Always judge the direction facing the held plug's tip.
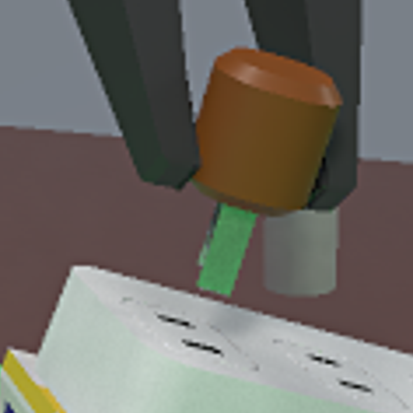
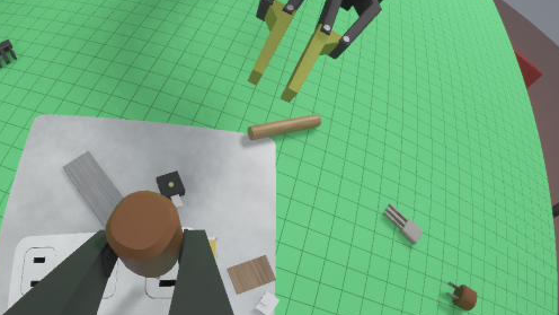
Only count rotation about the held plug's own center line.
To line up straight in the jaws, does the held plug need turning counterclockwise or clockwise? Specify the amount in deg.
25° clockwise
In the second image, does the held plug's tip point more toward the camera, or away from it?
Away
